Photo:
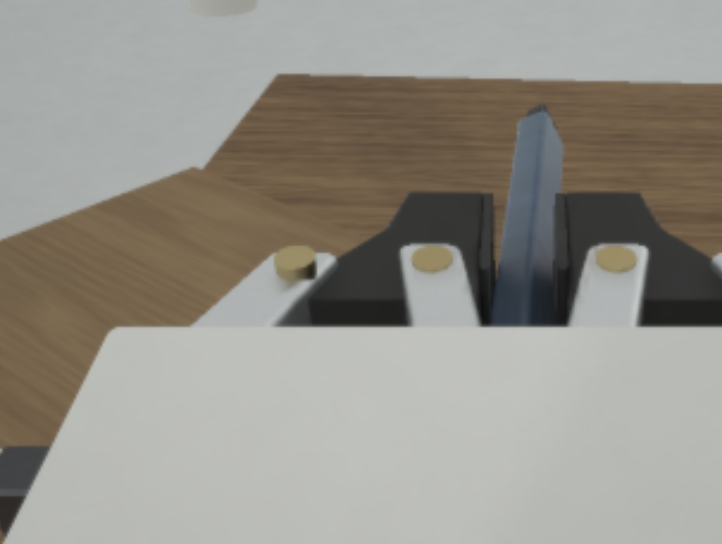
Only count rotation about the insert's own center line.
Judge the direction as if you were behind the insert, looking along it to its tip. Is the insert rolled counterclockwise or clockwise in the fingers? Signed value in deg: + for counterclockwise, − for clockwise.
25
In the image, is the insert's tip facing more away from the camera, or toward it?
away
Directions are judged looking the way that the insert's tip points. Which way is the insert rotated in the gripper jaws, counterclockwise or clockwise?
counterclockwise
